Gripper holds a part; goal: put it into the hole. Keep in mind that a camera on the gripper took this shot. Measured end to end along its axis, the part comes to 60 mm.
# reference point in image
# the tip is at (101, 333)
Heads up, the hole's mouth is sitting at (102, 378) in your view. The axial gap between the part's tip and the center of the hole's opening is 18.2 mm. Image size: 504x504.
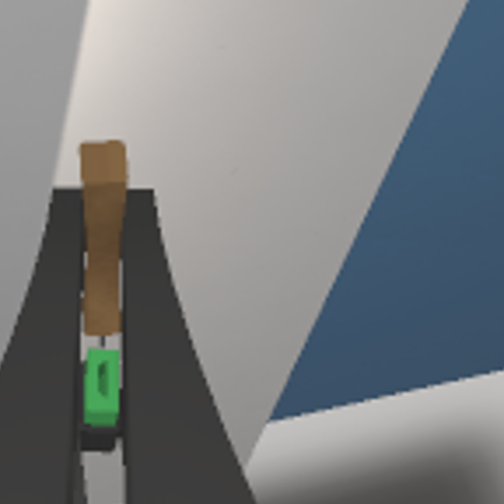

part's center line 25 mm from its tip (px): (102, 274)
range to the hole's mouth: 20.3 cm
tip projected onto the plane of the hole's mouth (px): (95, 369)
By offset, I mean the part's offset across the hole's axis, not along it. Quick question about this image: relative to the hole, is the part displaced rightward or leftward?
It's displaced leftward.
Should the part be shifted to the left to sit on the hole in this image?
No
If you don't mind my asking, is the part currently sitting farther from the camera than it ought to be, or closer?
farther
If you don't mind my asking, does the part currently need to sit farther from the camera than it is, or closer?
closer
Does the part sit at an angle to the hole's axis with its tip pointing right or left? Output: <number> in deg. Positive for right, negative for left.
4.1
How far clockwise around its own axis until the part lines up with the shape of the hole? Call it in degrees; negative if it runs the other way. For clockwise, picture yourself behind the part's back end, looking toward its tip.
4.5
